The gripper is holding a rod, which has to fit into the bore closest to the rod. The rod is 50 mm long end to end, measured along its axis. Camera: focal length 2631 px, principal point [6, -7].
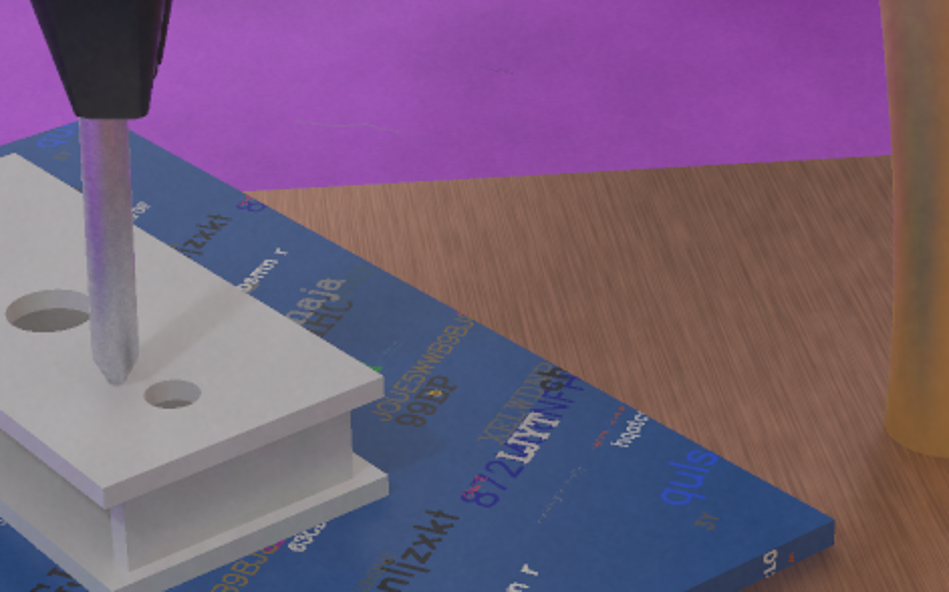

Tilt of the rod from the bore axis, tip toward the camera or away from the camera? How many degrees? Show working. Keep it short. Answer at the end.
If it were straight, the rod would be seen about 61° from end-on
It's seen about 64° from end-on
Its tail end leans 64 - 61 = 3° away from the camera, so its tip points toward the camera
Answer: toward, 3°
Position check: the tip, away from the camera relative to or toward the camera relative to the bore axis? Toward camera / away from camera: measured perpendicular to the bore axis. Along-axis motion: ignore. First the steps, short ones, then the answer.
Tip at [116, 381], bore at [172, 394]
Gap along the axis ≈ 0.2 mm
Pushed straight in, it lands at [116, 383]
Its miss has a component of 15.1 px away from the camera
Scale that way ≈ 4.26 px/mm
Offset = 15.1 / 4.26 = 3.5 mm
Answer: away
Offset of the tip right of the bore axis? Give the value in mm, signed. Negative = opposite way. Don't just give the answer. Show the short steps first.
Tip at [116, 381], bore at [172, 394]
Gap along the axis ≈ 0.2 mm
Pushed straight in, it lands at [116, 383]
Its miss has a component of 54.4 px left
Scale that way ≈ 8.63 px/mm
Offset = 54.4 / 8.63 = 6.3 mm
Answer: -6.3
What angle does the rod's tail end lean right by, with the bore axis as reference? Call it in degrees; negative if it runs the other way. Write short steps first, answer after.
Tip at [116, 381]
30 mm back along its center line: [104, 141]
If it were straight, that would be at [96, 147]
The difference has a component of 8.4 px right
At about 8.86 px/mm, that's 8.4 / 8.86 = 0.9 mm
Its tail end leans asin(0.9 / 30) = 2° that way, so its tip points left
Answer: 2
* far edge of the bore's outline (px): [170, 379]
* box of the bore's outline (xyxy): [143, 379, 201, 408]
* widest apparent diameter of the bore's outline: 58 px
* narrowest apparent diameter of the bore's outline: 28 px
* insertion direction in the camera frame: [0.09, 0.93, 0.35]
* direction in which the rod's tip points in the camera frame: [0.06, 0.95, 0.30]
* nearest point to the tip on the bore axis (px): [172, 392]
